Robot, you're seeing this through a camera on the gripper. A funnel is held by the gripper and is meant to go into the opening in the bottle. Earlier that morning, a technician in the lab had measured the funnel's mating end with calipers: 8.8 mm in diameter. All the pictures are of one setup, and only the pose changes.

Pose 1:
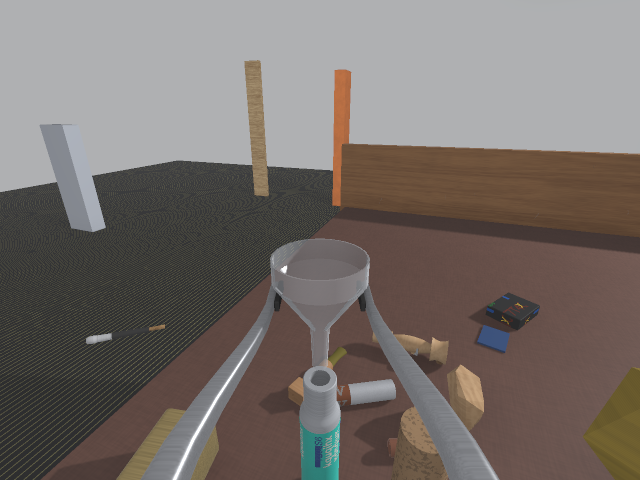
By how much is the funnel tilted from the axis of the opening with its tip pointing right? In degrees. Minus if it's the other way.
0
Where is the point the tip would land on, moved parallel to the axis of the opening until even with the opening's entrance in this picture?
(319, 377)

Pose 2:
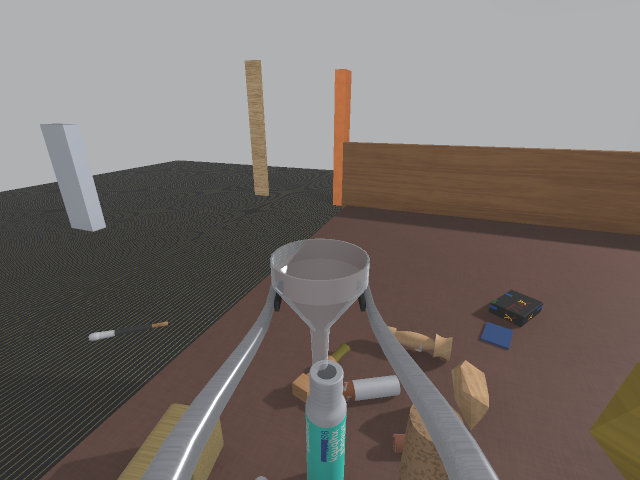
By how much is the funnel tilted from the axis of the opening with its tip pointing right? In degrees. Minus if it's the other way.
0
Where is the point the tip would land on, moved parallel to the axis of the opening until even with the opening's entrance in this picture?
(319, 372)

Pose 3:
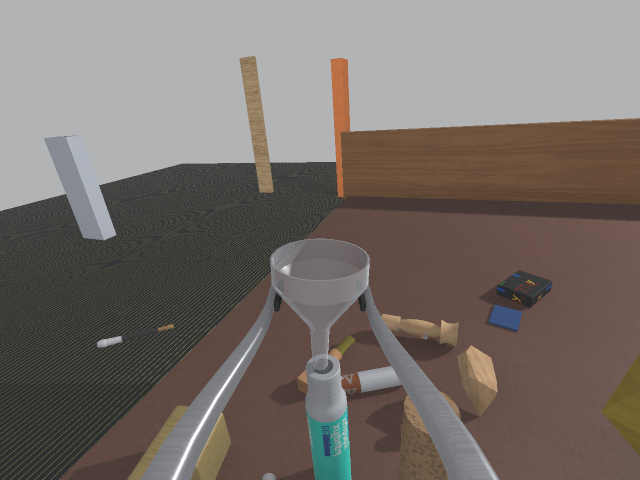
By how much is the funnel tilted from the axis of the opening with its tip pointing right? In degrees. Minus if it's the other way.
-4
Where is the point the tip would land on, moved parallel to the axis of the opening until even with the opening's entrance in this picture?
(320, 365)

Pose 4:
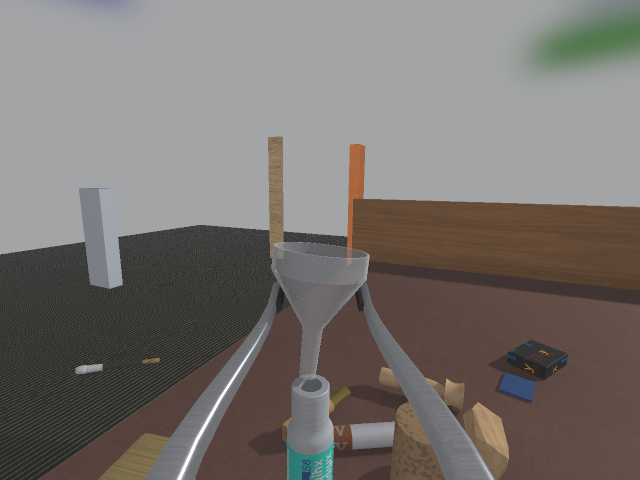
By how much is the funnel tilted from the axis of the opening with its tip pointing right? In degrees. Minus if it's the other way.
-6
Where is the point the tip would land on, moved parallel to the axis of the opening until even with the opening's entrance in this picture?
(307, 380)

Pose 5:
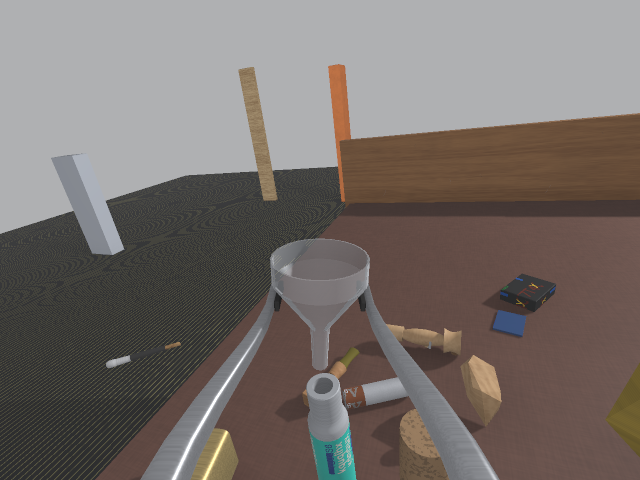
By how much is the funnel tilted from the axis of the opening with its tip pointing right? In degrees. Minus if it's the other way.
-7
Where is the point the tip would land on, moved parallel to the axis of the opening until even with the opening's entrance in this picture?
(322, 382)

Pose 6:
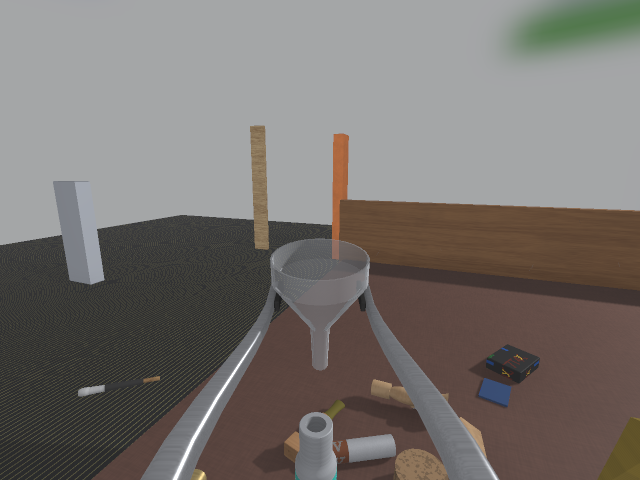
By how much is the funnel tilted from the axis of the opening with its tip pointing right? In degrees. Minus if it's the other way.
0
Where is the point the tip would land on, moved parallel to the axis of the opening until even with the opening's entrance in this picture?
(319, 418)

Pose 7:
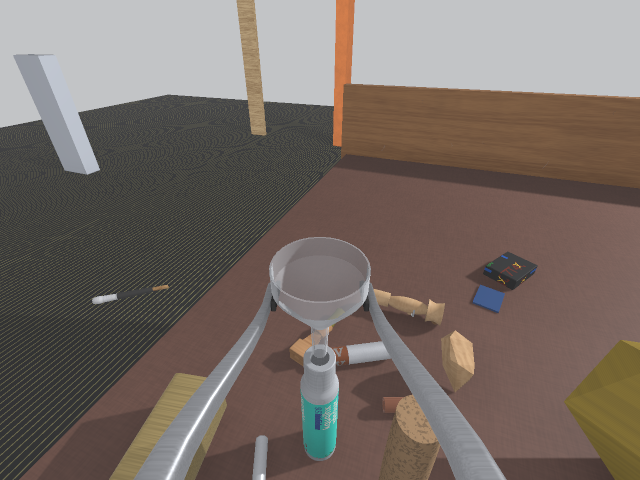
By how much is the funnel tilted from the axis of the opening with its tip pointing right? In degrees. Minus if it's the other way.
0
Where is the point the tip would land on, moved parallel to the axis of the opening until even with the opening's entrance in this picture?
(319, 354)

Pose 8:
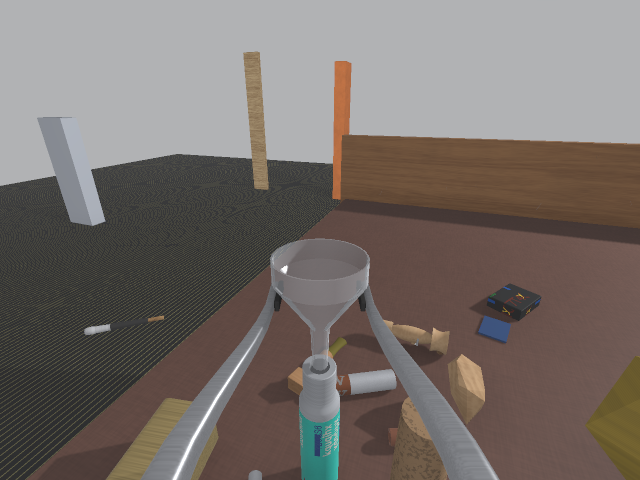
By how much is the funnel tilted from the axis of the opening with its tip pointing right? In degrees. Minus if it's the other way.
0
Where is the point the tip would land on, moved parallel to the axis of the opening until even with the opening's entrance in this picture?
(320, 366)
